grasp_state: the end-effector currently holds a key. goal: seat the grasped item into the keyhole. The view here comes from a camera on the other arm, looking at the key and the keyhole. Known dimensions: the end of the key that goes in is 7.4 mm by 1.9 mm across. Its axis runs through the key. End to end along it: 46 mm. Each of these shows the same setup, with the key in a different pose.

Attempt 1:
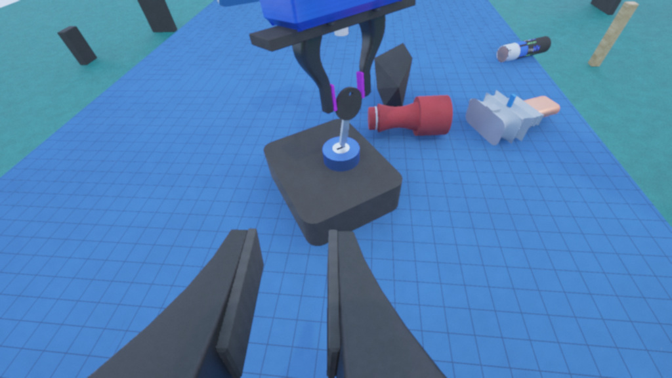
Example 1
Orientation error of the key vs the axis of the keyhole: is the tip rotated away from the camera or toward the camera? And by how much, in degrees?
toward, 17°
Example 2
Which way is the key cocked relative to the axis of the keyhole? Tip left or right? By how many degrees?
left, 10°
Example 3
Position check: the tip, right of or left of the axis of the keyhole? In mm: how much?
right, 1.7 mm
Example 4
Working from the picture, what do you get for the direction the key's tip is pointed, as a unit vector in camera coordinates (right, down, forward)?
[-0.11, 0.85, 0.51]
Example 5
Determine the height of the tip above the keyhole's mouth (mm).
1.7 mm

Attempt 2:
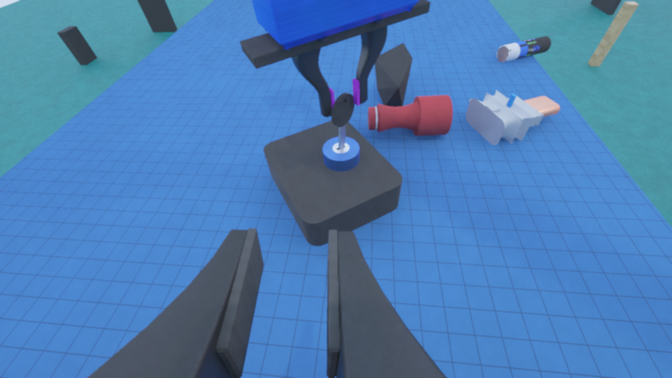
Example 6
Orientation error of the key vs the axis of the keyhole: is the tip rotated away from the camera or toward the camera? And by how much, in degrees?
toward, 4°
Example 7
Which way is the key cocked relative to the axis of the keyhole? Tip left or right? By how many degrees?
left, 4°
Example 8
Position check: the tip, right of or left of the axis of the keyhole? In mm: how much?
right, 0.9 mm
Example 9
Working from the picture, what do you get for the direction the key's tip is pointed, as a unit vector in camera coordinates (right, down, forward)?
[-0.01, 0.72, 0.70]
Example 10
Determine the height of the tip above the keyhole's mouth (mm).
0.3 mm

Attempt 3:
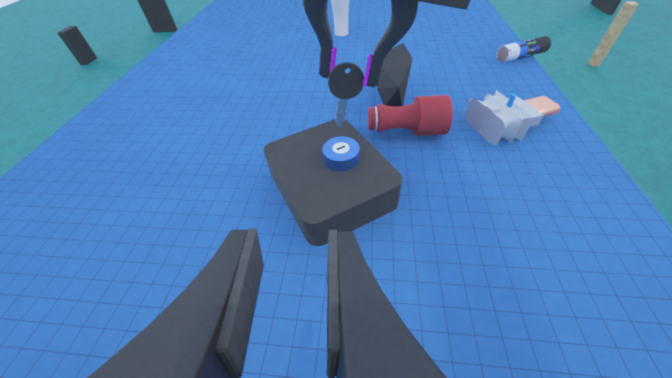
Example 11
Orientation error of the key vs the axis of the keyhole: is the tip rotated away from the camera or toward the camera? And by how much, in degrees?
toward, 4°
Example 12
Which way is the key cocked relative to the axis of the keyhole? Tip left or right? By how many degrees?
left, 10°
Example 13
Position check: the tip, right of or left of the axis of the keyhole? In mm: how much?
right, 0.1 mm
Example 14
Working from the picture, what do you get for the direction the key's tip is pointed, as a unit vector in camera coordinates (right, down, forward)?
[-0.11, 0.71, 0.69]
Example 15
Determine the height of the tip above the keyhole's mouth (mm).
21.2 mm

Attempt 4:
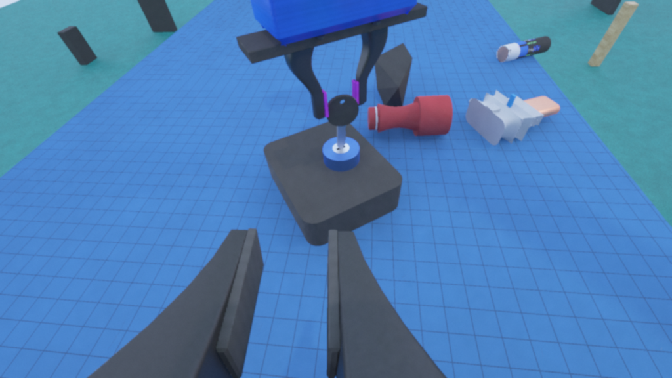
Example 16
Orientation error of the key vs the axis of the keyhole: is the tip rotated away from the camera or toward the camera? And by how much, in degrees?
toward, 1°
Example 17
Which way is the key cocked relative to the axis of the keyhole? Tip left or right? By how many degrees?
left, 3°
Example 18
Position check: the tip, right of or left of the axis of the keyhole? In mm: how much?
right, 0.6 mm
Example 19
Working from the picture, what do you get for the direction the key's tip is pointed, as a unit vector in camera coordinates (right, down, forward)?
[0.00, 0.69, 0.73]
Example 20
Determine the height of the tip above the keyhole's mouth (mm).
0.2 mm

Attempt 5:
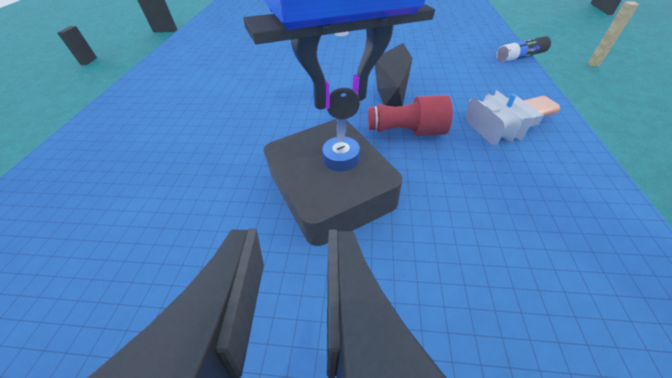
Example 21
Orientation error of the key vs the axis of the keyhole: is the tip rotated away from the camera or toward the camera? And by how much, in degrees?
0°
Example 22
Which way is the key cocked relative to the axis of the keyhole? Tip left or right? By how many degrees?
left, 4°
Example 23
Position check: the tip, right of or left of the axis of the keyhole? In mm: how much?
right, 0.5 mm
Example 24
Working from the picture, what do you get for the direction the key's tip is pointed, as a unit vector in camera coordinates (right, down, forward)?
[-0.02, 0.67, 0.74]
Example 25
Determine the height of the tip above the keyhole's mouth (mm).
2.3 mm

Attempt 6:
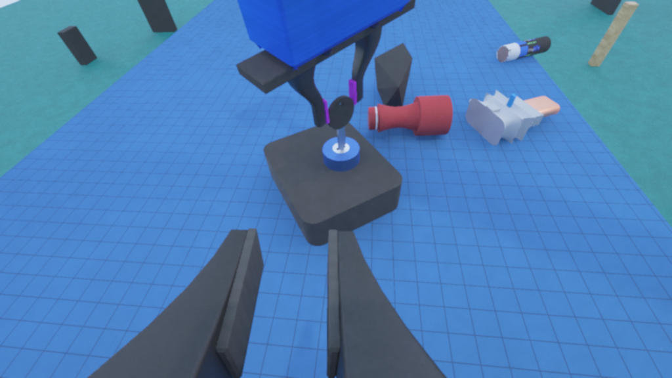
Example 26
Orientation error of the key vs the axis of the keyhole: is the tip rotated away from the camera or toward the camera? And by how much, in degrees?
0°
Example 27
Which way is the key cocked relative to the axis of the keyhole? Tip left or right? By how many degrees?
0°
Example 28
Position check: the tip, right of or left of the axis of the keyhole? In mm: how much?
right, 1.1 mm
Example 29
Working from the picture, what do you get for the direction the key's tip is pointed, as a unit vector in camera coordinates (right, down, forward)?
[0.05, 0.67, 0.74]
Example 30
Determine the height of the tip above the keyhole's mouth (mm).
0.1 mm

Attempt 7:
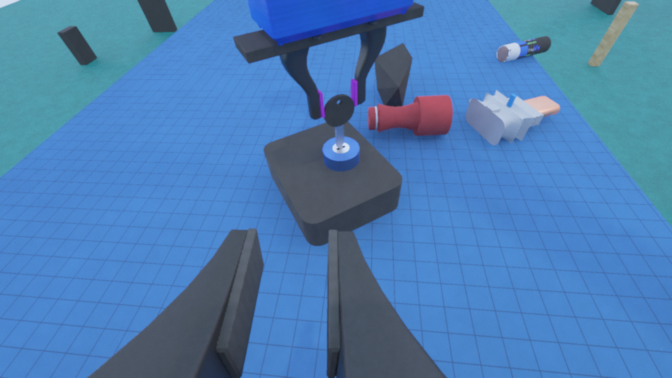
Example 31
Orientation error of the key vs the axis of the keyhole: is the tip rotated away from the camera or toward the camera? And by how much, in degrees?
0°
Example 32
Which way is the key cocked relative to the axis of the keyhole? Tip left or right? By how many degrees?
0°
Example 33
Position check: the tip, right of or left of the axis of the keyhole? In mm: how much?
0.0 mm
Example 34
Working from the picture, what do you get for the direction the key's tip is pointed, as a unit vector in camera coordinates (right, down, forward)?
[0.05, 0.67, 0.74]
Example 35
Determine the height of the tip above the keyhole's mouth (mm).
0.1 mm

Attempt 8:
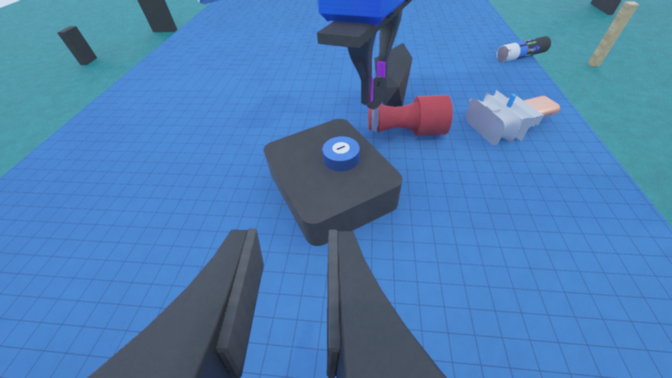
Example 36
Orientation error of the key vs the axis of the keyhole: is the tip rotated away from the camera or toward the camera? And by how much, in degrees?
toward, 3°
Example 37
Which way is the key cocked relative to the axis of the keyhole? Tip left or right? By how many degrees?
right, 1°
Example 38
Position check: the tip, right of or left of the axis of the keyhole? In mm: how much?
right, 27.7 mm
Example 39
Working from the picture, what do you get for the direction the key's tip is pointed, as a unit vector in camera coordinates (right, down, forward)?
[0.07, 0.70, 0.71]
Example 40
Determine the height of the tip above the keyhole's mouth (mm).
0.2 mm
